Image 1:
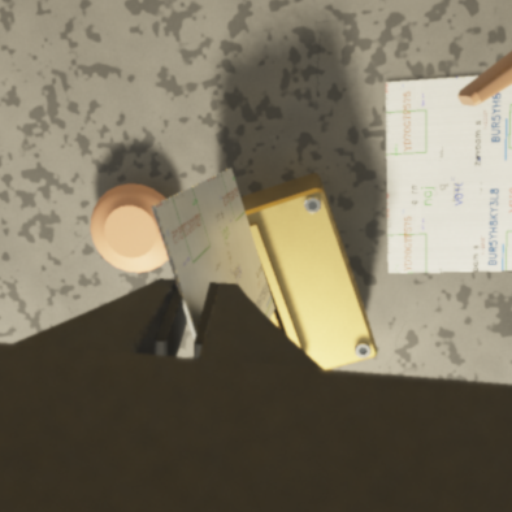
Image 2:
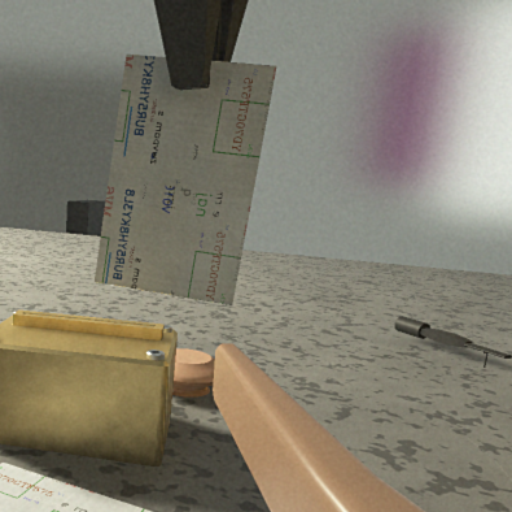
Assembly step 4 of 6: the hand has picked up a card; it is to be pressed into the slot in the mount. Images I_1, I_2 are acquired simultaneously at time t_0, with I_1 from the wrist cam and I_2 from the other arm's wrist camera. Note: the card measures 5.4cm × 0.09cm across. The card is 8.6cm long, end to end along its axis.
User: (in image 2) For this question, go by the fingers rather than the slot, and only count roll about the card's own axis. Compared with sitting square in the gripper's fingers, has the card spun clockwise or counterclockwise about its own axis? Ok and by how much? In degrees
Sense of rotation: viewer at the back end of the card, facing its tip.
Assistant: 21° counterclockwise

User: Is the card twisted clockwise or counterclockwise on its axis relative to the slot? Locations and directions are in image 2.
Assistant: clockwise

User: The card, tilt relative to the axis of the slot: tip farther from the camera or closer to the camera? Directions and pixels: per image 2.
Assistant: closer

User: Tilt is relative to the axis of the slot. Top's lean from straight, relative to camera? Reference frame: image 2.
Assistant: 3° away from the camera.

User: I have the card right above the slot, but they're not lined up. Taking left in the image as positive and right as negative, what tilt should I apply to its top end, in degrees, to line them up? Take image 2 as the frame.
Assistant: 5°

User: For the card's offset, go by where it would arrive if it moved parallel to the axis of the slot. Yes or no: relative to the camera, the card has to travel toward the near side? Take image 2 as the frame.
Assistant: No
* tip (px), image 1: (252, 238)
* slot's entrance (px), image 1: (271, 299)
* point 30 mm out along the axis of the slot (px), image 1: (268, 331)
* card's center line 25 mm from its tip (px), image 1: (239, 255)
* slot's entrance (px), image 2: (87, 319)
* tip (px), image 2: (161, 293)
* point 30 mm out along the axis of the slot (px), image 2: (91, 245)
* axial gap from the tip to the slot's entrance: 14 mm
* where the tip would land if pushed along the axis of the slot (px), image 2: (158, 328)
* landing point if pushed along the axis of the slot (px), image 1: (255, 229)
